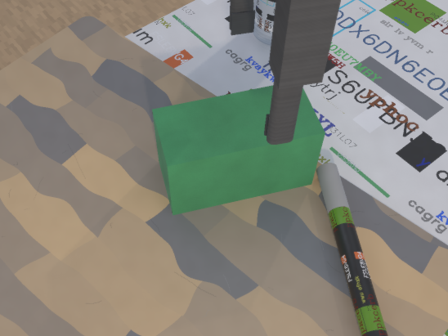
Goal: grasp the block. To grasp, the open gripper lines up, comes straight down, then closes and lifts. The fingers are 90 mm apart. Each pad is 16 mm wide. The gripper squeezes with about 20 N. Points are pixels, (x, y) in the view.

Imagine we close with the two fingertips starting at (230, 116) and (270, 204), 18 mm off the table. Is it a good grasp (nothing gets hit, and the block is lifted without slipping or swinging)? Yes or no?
Yes
